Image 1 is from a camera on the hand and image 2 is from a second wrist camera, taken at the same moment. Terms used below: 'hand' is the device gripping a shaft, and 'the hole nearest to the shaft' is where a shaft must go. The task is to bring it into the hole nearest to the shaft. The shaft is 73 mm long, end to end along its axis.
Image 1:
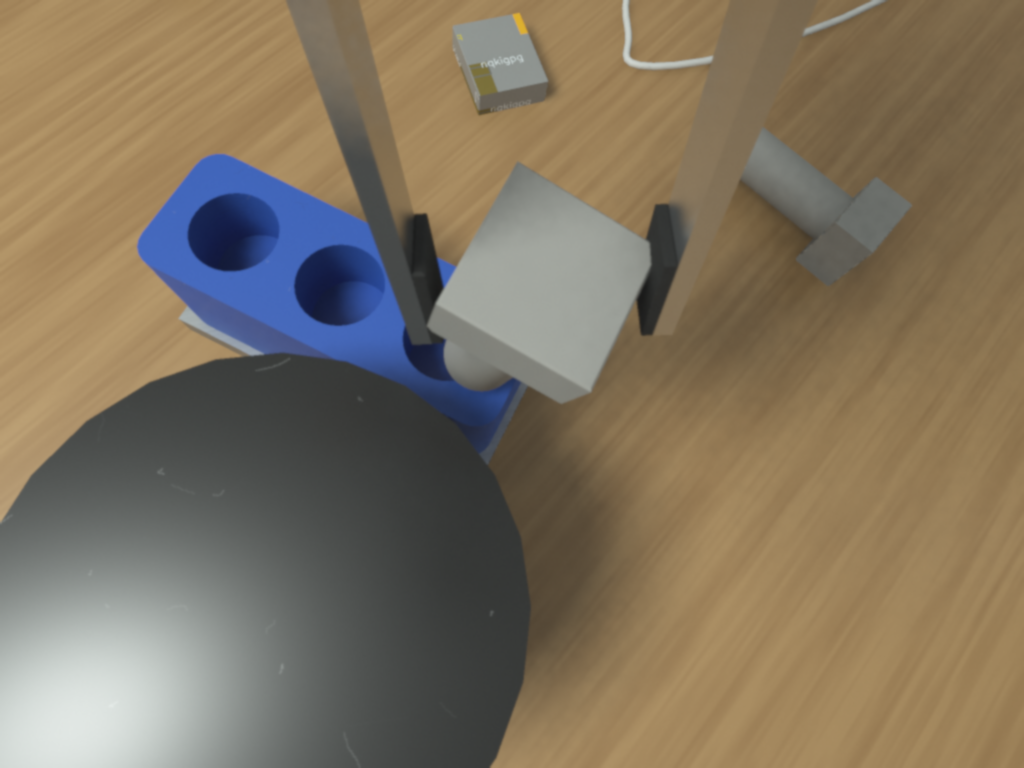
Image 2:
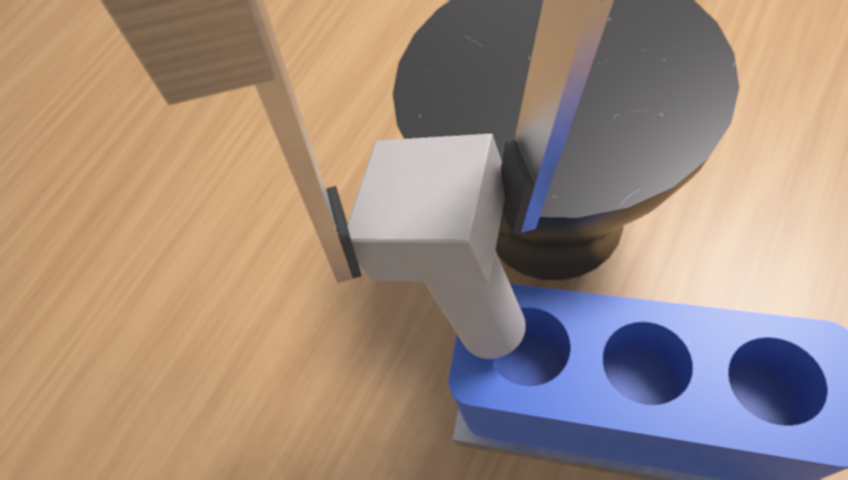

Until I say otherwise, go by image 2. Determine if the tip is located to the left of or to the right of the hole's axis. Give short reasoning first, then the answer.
Tip at (492, 327), hole at (528, 345)
Gap along the axis ≈ 6.0 mm
Pushed straight in, it lands at (493, 334)
Its miss has a component of 33.2 px left
Scale that way ≈ 3.13 px/mm
Offset = 33.2 / 3.13 = 10.6 mm
Answer: Left
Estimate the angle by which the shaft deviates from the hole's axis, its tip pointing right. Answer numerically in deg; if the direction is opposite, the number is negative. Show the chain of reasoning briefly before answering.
Tip at (492, 327)
50 mm back along its center line: (446, 241)
If it were straight, that would be at (478, 254)
The difference has a component of 30.7 px left
At about 3.99 px/mm, that's 30.7 / 3.99 = 7.7 mm
Its rear end leans asin(7.7 / 50) = 9° that way, so its tip points right
Answer: +9
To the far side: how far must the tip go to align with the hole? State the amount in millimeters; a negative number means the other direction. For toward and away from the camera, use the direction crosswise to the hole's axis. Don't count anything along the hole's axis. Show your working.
Image 2: tip at (492, 327), hole at (528, 345)
Image 1: tip at (480, 354), hole at (447, 338)
Let g be the gap along the axis, d the offset away from image 2's camera, and s the offset to the right in image 2
s ≈ -10.6 mm
In image 2 it looks 5.8 mm out along the axis: 0.33 g + 0.94 d + 0.07 s = 5.8
In image 1 it looks -4.7 mm out along the axis: 0.35 g - 0.91 d + 0.22 s = -4.7
Solving: g = 5.9 mm, d = 4.9 mm
Answer: -4.9
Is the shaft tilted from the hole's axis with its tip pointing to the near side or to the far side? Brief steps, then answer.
Tip at (492, 327)
50 mm back along its center line: (446, 241)
If it were straight, that would be at (478, 254)
The difference has a component of 19.0 px to the far side
At about 3.49 px/mm, that's 19.0 / 3.49 = 5.4 mm
Its rear end leans asin(5.4 / 50) = 6° that way, so its tip points to the near side
Answer: Near side
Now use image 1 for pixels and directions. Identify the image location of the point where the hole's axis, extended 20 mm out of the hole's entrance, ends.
(447, 311)
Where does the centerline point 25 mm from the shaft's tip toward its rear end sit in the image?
(498, 335)
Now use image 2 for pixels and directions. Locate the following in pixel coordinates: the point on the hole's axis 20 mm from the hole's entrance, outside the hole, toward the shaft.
(527, 322)
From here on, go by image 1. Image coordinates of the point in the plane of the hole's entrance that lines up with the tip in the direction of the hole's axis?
(479, 361)
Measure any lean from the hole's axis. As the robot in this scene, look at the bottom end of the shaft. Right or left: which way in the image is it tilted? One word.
left
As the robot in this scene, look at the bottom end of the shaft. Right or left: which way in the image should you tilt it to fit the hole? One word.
right
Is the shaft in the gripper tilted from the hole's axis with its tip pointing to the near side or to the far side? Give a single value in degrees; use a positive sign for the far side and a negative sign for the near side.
+8
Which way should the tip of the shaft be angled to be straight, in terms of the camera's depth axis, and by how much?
Toward the camera, 8°
